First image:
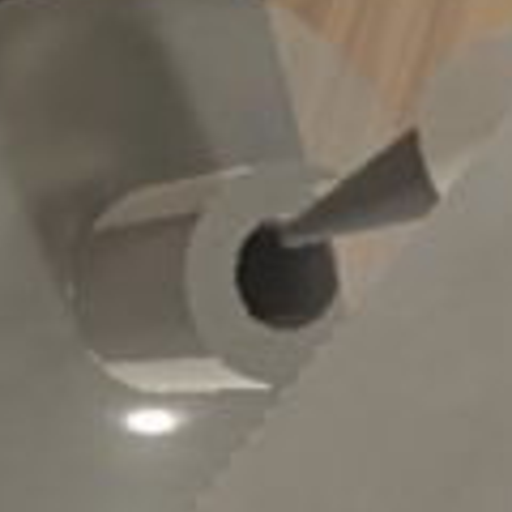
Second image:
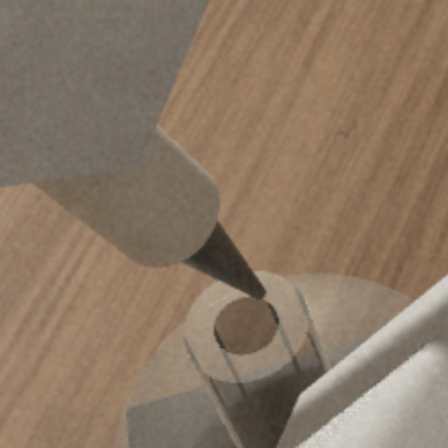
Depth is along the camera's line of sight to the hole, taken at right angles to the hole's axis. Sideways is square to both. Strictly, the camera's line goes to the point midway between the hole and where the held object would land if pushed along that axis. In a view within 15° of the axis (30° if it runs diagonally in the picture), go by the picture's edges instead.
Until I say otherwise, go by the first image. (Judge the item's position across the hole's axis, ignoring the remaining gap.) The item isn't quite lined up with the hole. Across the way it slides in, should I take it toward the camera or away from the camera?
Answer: away
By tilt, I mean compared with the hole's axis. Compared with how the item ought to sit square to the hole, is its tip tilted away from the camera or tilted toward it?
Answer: Toward it
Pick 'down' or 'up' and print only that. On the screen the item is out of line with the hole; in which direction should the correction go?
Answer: down
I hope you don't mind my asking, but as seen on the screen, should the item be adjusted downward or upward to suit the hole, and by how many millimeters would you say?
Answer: Downward, 2.1 mm
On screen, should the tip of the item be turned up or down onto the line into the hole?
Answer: up
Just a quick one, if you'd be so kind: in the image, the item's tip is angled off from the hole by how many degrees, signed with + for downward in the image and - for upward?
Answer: +9°
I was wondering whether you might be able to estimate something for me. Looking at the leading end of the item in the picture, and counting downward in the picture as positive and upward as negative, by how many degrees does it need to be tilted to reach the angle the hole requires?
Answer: -9°
